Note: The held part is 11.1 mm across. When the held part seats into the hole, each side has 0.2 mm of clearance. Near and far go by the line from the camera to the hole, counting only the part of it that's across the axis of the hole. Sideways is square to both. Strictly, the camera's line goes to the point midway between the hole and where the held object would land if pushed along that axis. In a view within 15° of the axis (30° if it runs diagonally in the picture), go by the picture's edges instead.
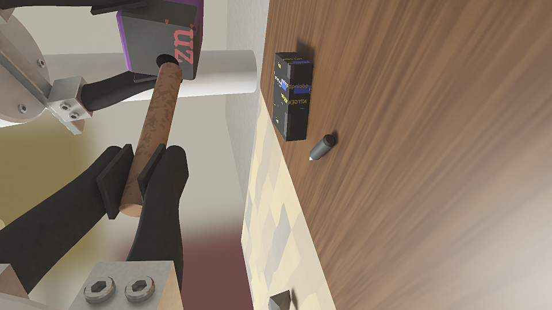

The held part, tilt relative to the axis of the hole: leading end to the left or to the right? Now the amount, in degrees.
0 degrees

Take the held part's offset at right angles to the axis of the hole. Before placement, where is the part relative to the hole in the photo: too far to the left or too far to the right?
It's too far to the right.

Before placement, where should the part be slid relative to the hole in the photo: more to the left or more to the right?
It should be slid more to the left.

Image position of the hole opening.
(167,63)

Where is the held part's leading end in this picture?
(171,71)

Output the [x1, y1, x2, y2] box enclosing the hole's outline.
[156, 54, 178, 72]

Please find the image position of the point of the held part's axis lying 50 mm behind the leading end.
(151,149)

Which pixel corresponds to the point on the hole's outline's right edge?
(178,67)

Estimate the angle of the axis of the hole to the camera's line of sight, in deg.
41 degrees

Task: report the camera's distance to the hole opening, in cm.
17.9 cm

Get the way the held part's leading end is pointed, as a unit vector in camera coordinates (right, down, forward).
[-0.03, -0.81, 0.59]

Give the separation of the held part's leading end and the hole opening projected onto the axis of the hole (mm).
6.1 mm

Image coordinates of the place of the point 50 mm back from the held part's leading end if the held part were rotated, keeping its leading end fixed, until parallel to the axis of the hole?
(151,149)

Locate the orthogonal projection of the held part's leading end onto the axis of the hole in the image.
(165,70)

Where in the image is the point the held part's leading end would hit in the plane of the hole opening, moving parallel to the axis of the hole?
(173,63)

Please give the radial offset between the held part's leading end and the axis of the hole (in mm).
3.0 mm
